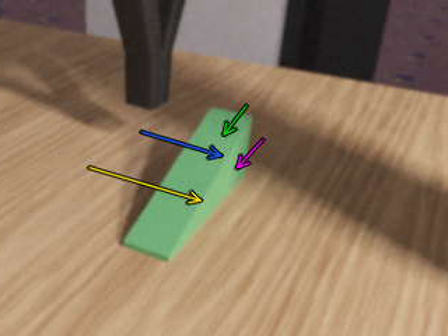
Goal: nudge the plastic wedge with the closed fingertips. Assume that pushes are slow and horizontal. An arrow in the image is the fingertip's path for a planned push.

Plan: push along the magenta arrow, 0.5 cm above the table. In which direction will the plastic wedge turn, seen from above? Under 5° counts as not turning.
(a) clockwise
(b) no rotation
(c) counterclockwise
b
